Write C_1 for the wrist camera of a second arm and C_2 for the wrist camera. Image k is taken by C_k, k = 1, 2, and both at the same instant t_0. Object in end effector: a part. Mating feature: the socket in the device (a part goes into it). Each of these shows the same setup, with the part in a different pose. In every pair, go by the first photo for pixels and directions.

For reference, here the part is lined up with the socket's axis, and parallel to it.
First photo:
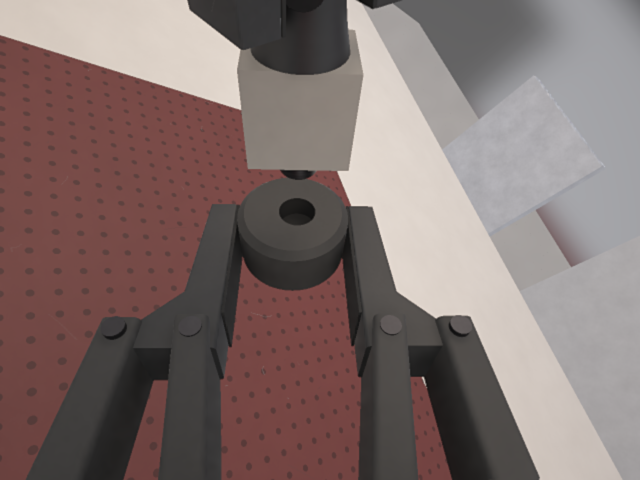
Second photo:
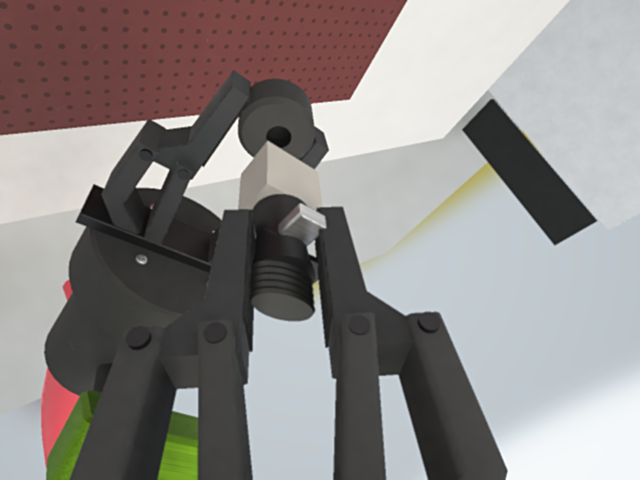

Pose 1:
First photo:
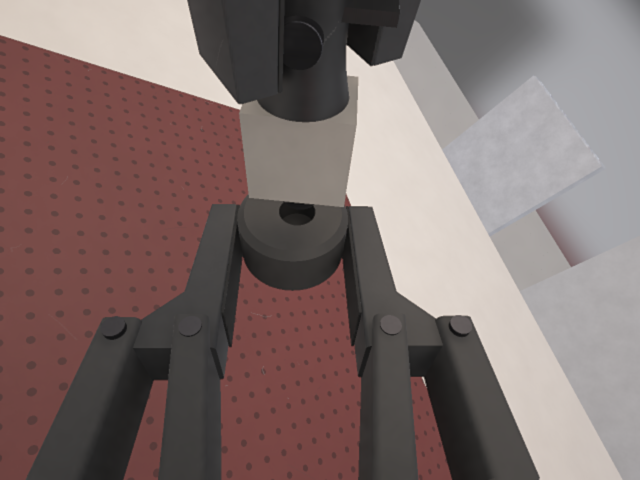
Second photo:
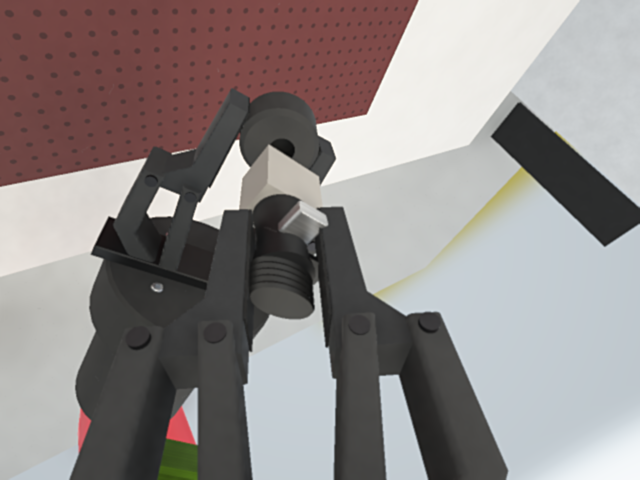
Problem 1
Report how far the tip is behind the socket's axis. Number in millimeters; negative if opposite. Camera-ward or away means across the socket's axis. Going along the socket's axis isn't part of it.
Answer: -2.2

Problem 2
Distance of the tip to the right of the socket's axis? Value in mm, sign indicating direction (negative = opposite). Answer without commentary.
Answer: 0.6

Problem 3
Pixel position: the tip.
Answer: [299, 196]

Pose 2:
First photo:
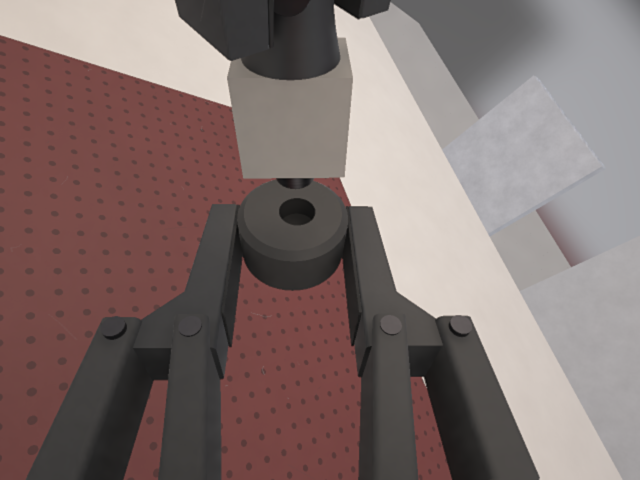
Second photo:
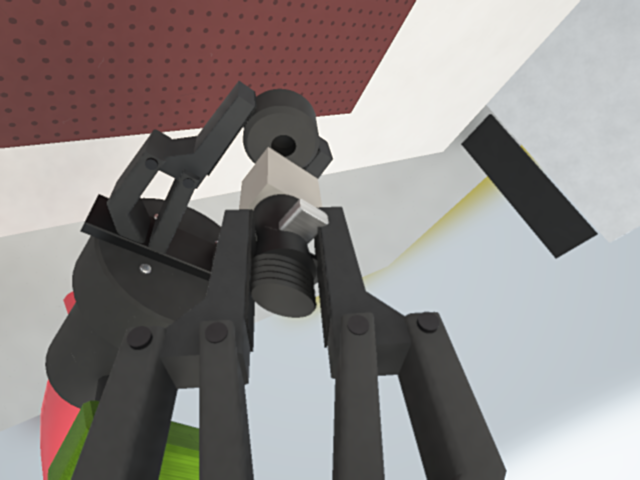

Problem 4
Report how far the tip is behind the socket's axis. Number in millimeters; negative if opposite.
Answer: -2.0

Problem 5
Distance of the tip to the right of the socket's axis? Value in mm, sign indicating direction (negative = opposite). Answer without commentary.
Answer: -0.6

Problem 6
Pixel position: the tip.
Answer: [295, 176]

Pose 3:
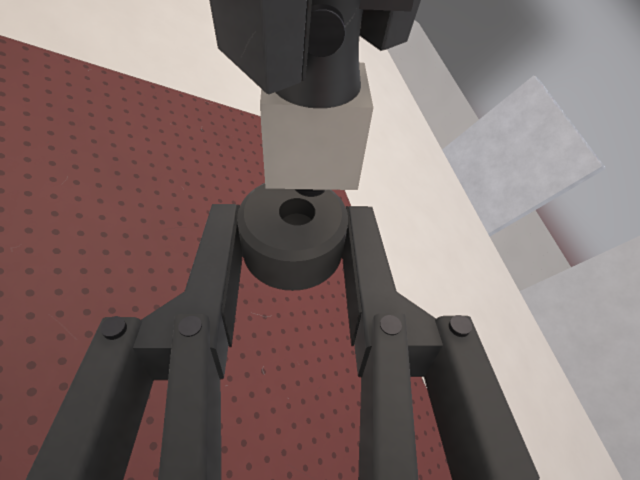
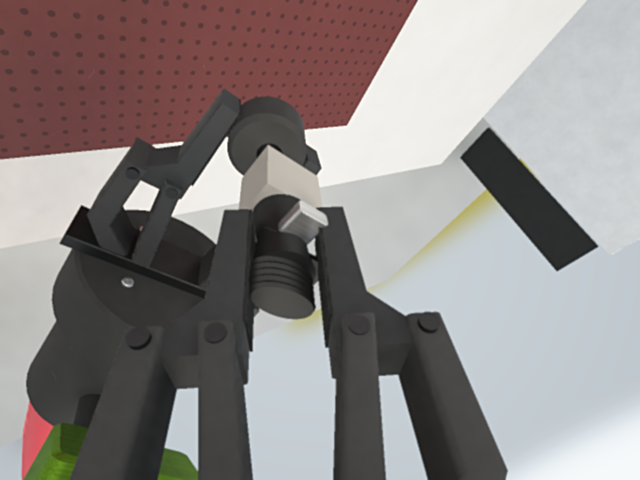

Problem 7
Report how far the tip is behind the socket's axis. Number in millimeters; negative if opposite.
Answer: 2.0

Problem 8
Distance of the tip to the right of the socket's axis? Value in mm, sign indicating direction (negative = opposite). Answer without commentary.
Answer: 3.1

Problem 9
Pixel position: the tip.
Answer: [310, 184]

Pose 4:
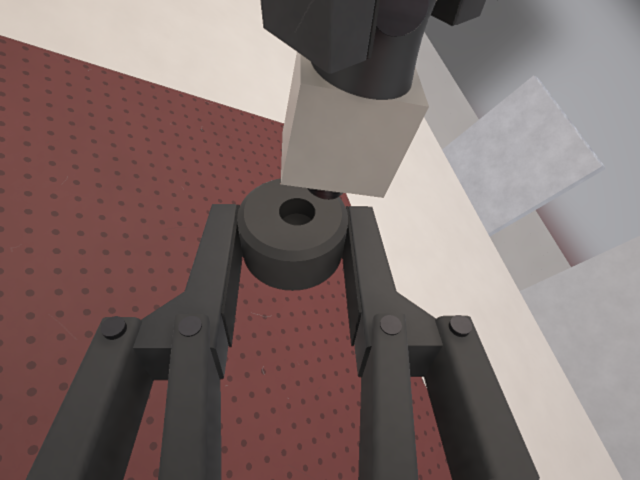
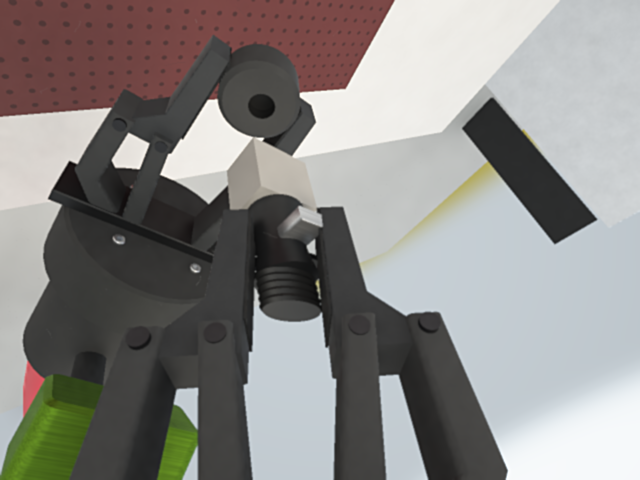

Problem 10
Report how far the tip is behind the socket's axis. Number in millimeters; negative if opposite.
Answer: -6.4

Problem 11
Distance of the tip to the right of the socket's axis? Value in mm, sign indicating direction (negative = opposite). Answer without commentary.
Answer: 6.2

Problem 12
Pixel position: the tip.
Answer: [324, 185]
